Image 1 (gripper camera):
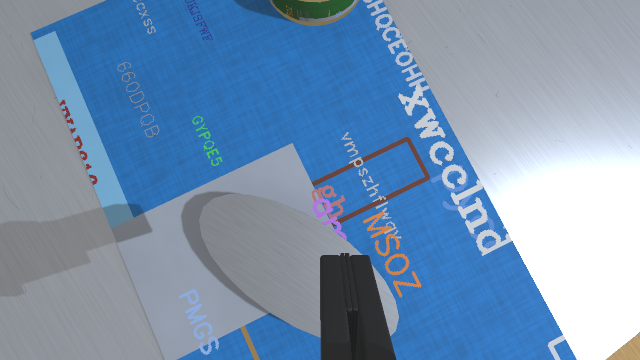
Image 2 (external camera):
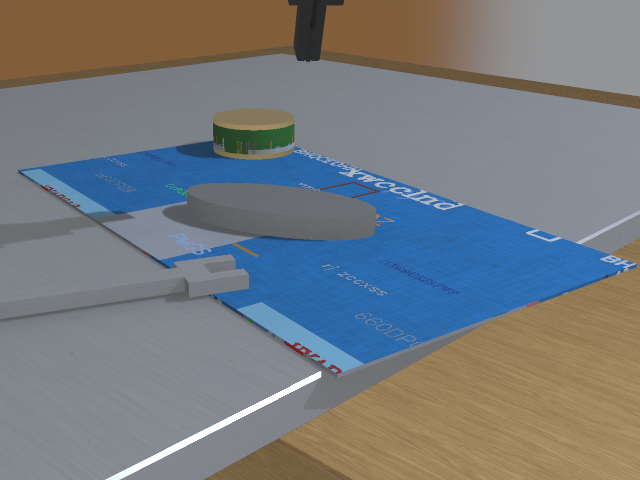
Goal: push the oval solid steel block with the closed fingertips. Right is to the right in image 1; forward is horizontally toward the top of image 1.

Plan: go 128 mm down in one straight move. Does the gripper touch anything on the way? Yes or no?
Yes
